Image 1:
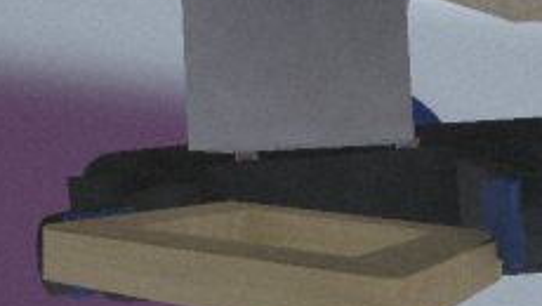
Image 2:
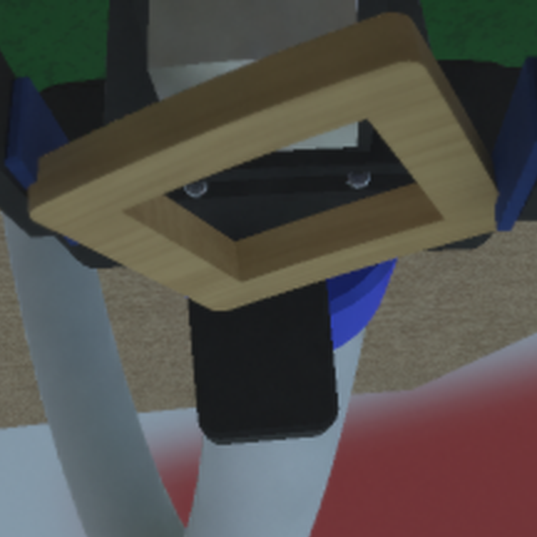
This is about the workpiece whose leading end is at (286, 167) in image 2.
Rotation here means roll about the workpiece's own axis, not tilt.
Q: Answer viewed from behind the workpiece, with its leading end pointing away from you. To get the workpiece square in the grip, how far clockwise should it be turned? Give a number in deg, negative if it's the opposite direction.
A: 22
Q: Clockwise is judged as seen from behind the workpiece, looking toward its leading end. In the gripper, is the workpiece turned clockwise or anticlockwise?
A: Anticlockwise
